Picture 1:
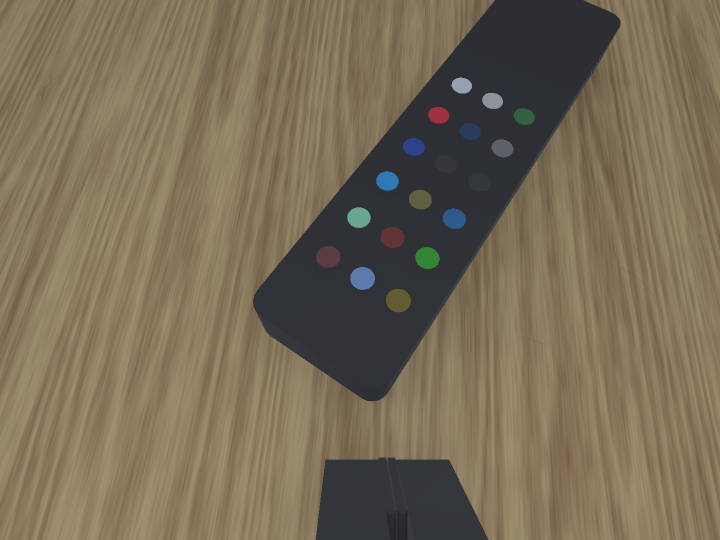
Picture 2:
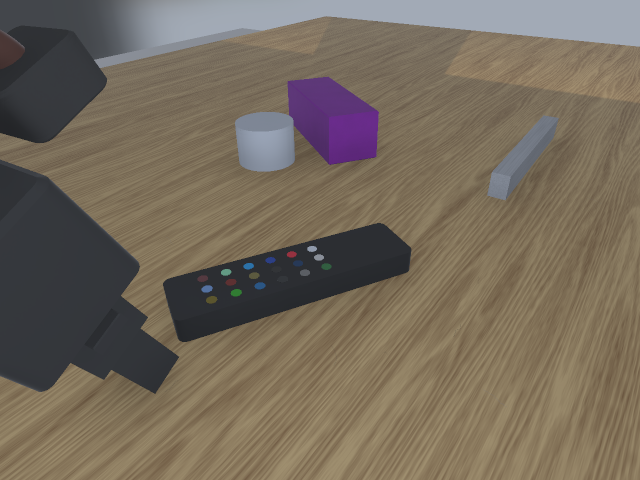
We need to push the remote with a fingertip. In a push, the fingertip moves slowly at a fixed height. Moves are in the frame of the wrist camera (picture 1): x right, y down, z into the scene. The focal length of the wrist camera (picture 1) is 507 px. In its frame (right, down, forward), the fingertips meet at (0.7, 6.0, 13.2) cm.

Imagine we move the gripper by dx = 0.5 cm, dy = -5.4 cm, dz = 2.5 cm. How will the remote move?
It slides, and turns clockwise by about 5° (seen from above).
